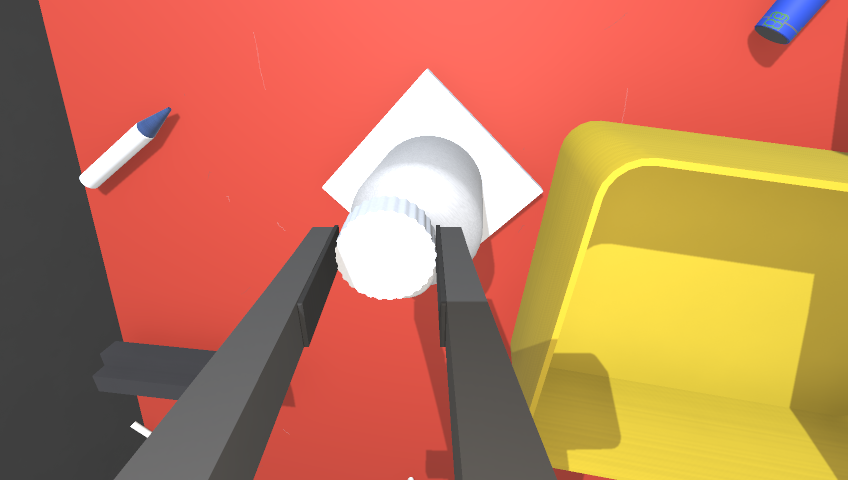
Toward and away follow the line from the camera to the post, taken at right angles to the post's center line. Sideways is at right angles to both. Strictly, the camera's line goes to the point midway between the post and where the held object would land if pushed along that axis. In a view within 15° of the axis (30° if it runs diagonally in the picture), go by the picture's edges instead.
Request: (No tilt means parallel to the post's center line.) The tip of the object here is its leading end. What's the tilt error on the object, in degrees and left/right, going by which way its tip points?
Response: 7° left
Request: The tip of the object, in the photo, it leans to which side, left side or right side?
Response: left
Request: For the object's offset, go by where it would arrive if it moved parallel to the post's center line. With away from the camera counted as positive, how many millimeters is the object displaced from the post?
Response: -10.5 mm
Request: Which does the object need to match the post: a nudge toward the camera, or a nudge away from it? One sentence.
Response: It needs a nudge away from the camera.
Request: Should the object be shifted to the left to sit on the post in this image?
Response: No
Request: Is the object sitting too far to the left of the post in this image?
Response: Yes
